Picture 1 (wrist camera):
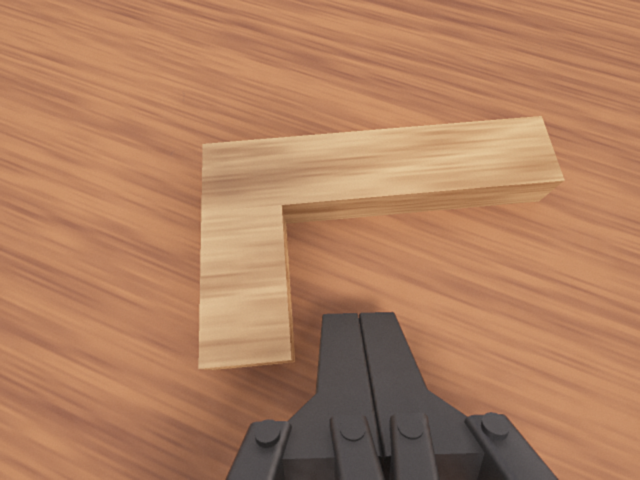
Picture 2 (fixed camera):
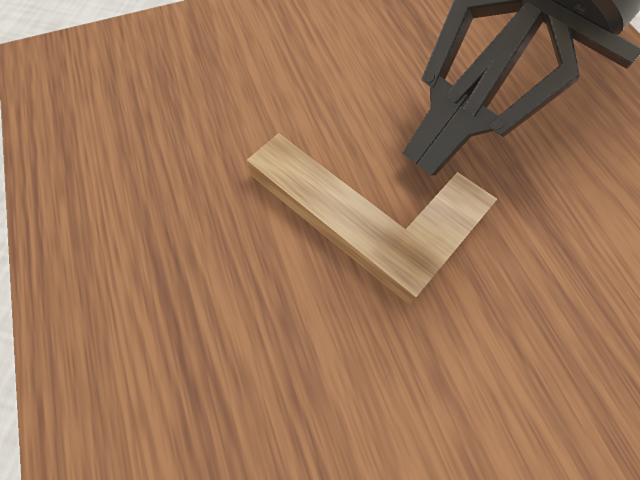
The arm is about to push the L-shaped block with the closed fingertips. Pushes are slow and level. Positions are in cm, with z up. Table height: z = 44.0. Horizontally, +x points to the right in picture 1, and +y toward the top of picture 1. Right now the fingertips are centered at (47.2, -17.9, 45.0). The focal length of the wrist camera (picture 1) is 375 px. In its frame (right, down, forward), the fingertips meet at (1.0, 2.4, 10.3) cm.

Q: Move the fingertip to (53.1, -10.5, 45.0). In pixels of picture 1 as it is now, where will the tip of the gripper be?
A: (521, 106)

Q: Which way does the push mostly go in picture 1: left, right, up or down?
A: up

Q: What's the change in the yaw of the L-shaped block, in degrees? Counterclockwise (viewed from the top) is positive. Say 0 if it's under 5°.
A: 22
